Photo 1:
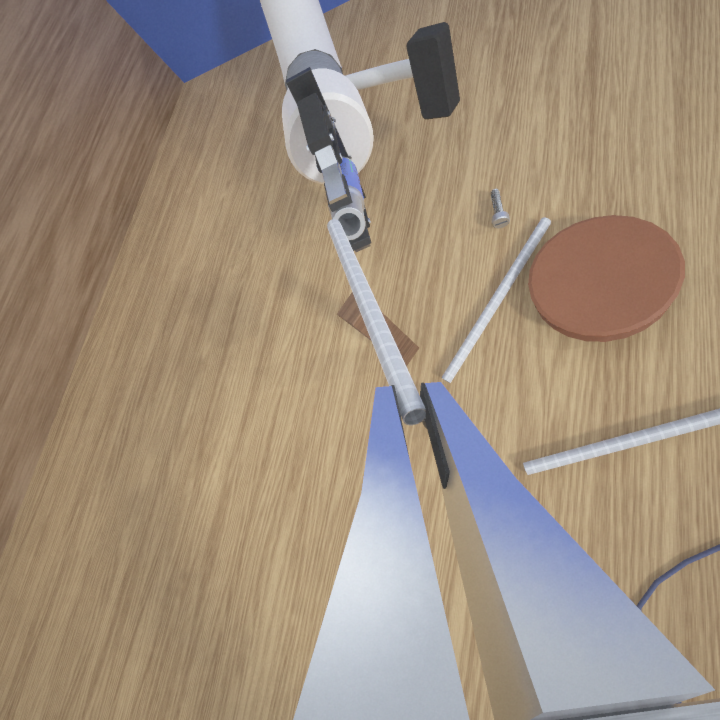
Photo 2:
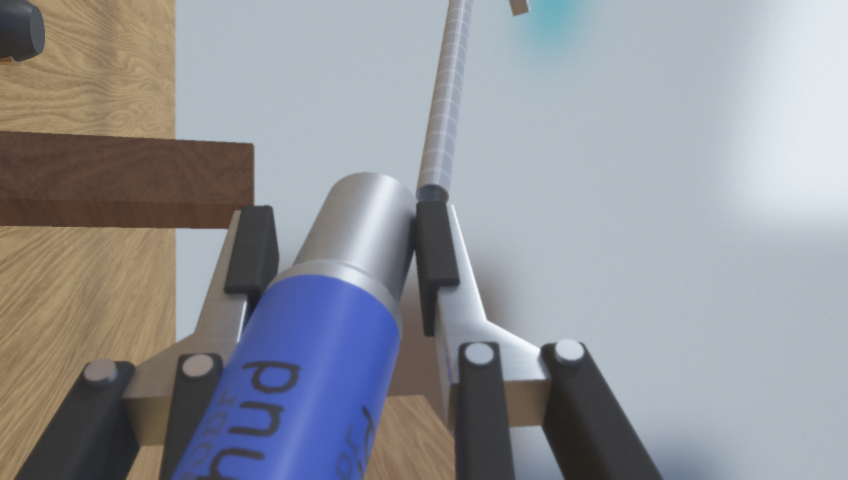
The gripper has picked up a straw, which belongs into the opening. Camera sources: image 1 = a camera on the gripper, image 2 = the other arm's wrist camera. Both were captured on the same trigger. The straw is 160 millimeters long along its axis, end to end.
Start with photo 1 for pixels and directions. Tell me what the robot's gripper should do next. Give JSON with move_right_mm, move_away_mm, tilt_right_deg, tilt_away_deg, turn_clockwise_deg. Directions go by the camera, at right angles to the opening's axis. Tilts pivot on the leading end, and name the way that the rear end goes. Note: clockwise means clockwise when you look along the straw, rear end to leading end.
{"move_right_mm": 9.8, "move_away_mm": 7.9, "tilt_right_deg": -8, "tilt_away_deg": -1, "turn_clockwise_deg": 0}
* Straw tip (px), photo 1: x=334, y=225
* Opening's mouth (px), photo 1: x=348, y=224
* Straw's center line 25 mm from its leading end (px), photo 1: x=341, y=243
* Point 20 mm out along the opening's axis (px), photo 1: x=350, y=237
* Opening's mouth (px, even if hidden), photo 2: x=374, y=213
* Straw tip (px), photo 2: x=432, y=196
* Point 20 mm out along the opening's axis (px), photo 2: x=391, y=168
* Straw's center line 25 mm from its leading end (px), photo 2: x=440, y=137
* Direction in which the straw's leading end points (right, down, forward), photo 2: [-0.11, 0.71, -0.70]
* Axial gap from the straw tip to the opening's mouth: 19 mm
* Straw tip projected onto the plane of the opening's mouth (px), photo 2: x=419, y=241
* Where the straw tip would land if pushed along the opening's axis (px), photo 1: x=333, y=214
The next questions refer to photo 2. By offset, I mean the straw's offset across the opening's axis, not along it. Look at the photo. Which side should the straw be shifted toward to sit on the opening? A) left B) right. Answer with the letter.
A
